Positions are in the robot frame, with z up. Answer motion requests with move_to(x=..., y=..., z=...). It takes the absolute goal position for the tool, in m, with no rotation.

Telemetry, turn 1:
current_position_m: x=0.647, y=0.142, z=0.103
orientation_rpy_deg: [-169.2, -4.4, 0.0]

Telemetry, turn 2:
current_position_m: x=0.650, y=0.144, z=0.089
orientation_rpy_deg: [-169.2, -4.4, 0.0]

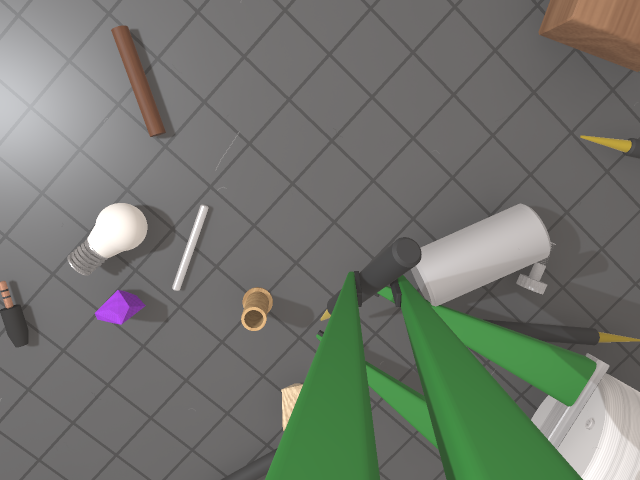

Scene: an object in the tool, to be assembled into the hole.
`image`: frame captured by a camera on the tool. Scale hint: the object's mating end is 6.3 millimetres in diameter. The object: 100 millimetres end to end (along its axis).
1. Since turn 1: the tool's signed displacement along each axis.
x=0.003, y=0.002, z=-0.014
